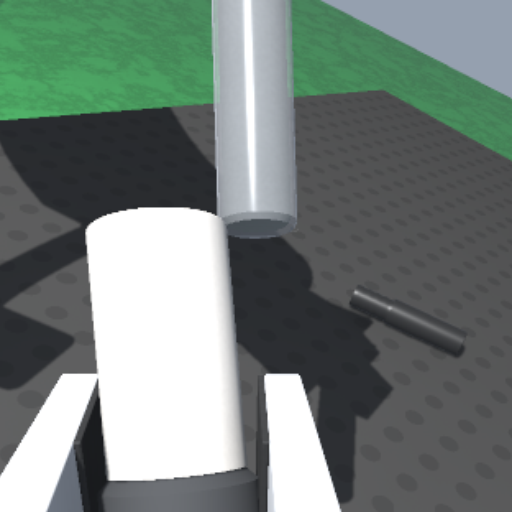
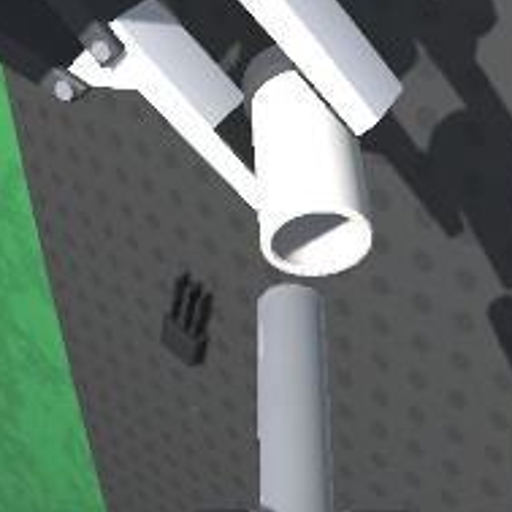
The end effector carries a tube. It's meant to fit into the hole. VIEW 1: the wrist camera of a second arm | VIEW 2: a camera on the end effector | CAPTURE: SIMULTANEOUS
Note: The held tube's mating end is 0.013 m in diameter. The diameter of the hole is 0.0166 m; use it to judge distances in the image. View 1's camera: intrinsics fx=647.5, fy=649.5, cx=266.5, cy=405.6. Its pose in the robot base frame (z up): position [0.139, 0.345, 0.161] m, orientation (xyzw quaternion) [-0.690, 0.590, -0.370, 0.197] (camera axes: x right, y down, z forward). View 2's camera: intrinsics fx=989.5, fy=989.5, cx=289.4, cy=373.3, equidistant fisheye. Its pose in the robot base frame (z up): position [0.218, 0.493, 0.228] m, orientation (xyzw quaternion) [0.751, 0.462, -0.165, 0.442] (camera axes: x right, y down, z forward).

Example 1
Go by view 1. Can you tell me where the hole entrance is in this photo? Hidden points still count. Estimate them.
(157, 228)
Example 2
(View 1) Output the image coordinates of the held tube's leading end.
(257, 229)
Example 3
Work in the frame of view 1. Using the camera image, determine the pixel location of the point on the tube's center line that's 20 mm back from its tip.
(254, 106)
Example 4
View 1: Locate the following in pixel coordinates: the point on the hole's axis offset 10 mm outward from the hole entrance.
(151, 163)
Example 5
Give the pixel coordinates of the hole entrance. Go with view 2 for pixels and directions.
(317, 243)
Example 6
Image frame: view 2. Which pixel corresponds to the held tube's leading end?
(291, 299)
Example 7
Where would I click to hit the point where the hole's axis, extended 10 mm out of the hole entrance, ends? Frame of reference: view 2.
(322, 286)
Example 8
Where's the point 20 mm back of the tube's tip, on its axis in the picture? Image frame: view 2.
(293, 387)
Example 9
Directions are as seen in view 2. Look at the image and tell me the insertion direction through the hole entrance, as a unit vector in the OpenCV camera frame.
[-0.07, -0.85, 0.52]
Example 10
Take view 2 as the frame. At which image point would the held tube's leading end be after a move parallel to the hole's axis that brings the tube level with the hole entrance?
(290, 296)
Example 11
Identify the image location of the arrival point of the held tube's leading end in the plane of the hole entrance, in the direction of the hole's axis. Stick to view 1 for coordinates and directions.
(258, 234)
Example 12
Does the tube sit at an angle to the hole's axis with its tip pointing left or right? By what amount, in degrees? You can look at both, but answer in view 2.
3° right
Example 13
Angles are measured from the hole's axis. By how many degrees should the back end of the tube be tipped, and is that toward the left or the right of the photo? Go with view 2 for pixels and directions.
3°, toward the right.
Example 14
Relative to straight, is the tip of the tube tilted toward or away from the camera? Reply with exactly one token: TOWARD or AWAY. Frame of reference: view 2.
TOWARD
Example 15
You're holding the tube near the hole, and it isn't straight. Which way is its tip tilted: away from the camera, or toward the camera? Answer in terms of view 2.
toward
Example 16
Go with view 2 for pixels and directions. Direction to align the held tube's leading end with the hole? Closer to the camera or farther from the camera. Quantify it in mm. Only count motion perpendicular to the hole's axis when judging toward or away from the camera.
16.0 mm closer
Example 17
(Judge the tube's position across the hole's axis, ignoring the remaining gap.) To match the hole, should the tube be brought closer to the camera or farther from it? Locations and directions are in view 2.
Closer
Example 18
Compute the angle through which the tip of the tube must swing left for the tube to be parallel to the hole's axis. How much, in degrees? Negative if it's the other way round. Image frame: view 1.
-3
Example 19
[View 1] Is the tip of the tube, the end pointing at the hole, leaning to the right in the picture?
No
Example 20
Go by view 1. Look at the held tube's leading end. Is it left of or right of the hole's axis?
right
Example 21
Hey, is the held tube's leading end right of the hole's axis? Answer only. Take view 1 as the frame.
yes
